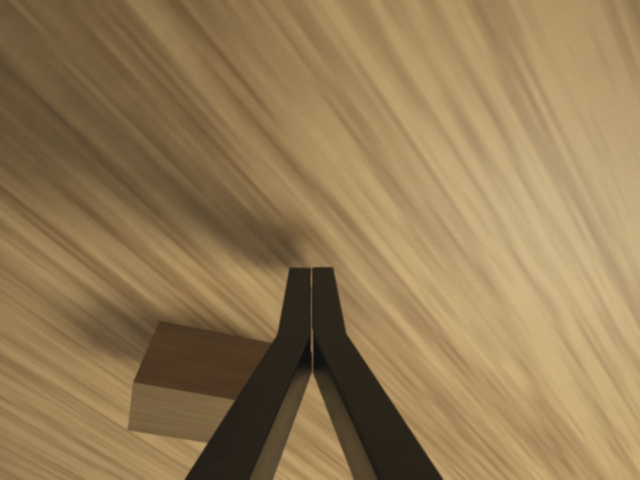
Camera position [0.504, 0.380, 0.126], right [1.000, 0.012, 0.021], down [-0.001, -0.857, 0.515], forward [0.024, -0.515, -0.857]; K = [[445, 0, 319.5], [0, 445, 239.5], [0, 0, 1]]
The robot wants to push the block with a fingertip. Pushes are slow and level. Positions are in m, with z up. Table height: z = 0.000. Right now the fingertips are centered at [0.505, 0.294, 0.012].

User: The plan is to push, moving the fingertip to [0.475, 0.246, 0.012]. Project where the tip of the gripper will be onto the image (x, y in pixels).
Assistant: [231, 391]

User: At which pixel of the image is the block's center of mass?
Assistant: [210, 385]

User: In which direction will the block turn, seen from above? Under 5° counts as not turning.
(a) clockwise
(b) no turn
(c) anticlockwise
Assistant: a
